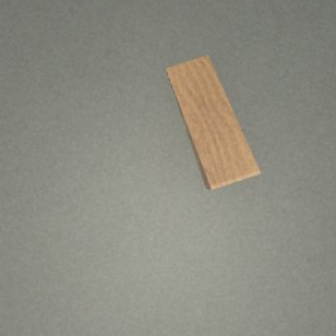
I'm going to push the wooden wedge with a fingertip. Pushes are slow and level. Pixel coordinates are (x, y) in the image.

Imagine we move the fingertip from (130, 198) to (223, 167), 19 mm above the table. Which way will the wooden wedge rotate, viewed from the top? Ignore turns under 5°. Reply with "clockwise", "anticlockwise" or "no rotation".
anticlockwise
